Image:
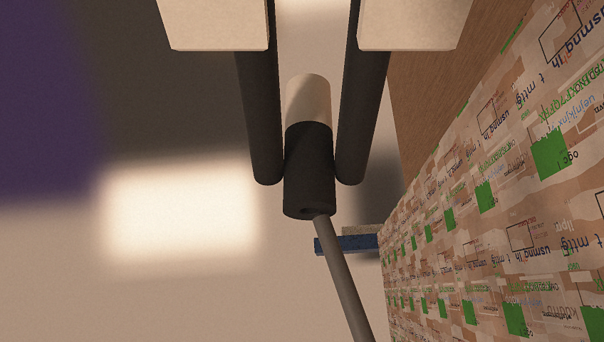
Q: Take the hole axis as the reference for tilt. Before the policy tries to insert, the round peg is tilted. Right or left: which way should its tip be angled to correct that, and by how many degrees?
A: Right, 18 degrees
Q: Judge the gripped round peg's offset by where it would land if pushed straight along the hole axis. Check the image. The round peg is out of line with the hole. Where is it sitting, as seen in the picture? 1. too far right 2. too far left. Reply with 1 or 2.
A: 1
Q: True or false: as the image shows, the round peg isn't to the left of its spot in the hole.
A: True
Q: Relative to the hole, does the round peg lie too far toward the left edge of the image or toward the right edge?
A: It lies too far toward the right edge.
